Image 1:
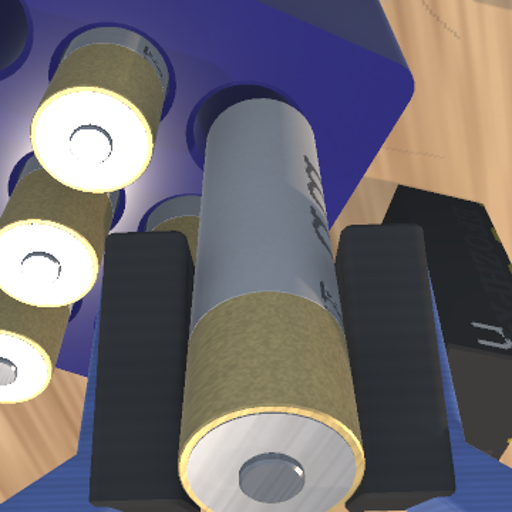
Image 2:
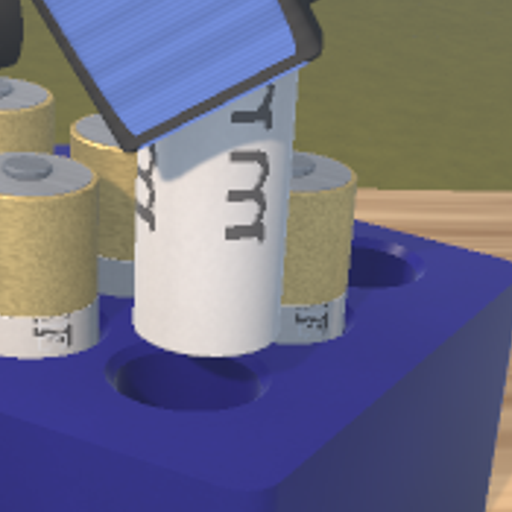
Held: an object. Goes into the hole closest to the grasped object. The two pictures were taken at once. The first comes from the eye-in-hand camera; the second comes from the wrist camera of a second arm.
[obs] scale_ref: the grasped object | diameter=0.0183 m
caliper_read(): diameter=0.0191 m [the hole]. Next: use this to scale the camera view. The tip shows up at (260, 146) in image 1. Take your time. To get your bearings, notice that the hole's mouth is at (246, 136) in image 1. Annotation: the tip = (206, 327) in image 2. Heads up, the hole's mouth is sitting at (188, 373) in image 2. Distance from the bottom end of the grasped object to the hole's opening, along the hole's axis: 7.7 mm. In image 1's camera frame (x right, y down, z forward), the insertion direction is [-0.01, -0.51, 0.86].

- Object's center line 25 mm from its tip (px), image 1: (263, 233)
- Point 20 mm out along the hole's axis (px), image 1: (246, 197)
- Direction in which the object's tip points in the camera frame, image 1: [-0.01, -0.51, 0.86]
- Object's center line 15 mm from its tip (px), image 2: (212, 215)
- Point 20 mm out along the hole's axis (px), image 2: (195, 227)
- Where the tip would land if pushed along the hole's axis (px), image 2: (203, 382)
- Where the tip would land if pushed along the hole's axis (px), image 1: (260, 125)

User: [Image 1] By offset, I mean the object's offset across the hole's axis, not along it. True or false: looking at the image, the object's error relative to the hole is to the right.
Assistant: True

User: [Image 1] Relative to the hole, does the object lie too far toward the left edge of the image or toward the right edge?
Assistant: It lies too far toward the right edge.

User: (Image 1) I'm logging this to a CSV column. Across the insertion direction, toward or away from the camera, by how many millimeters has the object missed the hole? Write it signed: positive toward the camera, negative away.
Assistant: 2.2

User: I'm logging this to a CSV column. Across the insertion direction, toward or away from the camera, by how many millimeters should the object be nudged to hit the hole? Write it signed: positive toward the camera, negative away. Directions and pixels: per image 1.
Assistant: -2.2

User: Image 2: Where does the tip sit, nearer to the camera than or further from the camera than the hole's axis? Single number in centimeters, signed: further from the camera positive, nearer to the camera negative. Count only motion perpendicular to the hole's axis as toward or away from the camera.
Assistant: -0.25
